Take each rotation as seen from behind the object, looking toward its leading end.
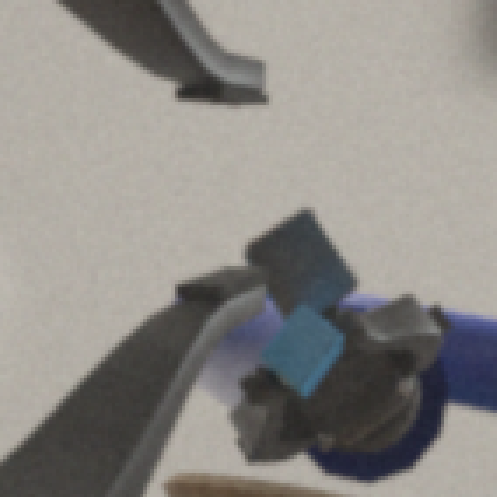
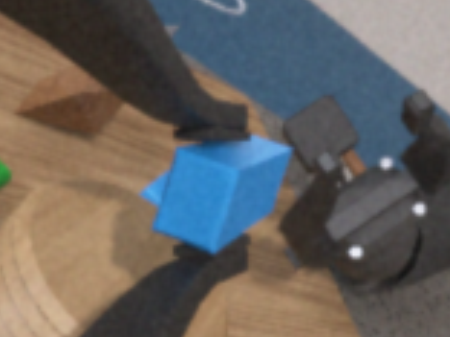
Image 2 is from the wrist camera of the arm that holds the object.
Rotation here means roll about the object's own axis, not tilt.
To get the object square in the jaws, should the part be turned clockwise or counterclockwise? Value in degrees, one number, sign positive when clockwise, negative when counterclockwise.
-19
